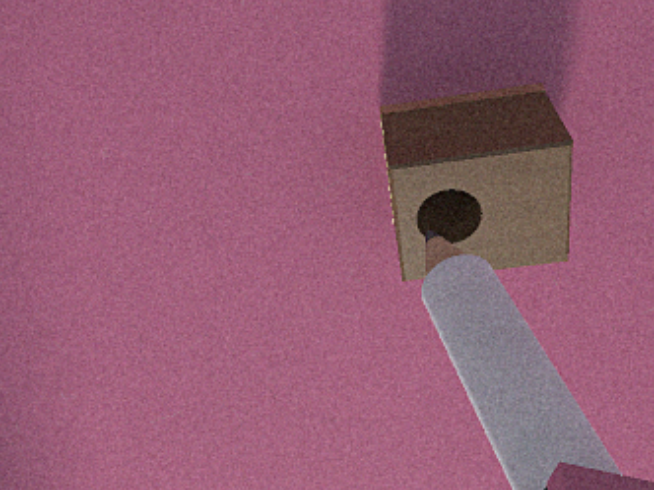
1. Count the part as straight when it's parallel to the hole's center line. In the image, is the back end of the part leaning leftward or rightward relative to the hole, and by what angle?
Rightward, 10°
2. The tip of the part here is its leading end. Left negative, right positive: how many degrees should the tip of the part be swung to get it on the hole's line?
10°
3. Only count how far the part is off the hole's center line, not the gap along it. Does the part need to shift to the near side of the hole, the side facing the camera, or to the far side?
far
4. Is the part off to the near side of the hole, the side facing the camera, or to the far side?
near
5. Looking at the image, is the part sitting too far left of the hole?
Yes
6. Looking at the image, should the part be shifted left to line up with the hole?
No
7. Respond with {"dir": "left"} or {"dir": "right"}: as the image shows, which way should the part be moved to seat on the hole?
{"dir": "right"}
